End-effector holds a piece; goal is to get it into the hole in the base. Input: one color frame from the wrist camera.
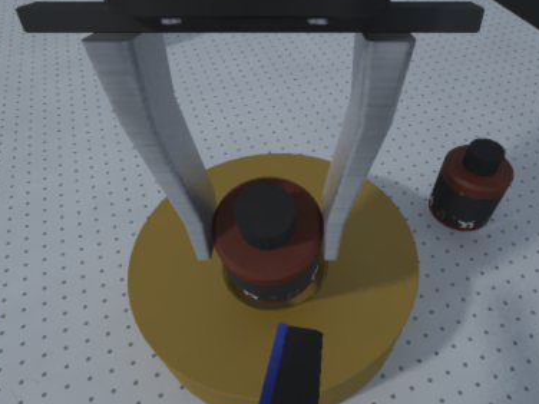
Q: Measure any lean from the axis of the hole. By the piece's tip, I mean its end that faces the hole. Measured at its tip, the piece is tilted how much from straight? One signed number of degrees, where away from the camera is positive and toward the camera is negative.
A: +15°

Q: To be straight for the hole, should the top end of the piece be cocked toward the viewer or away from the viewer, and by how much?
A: Away from the viewer, 15°

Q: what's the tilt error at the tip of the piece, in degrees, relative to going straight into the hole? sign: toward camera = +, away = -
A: -15°

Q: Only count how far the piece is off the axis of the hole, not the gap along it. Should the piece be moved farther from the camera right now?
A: Yes

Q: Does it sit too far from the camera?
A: No.

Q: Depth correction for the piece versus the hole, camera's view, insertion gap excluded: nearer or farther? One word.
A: farther
